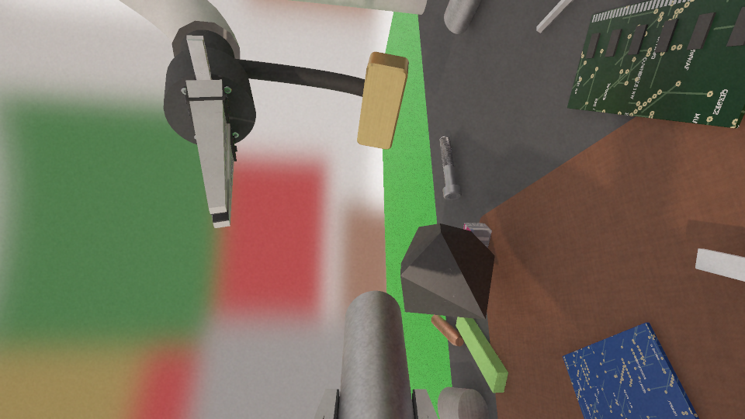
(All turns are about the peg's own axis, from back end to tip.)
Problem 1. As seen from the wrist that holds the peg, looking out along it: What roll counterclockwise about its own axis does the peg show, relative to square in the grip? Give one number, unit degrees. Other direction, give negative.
-6

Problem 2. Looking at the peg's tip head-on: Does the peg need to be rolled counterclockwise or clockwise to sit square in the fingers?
clockwise

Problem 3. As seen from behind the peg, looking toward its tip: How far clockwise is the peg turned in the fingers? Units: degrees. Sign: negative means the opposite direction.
6
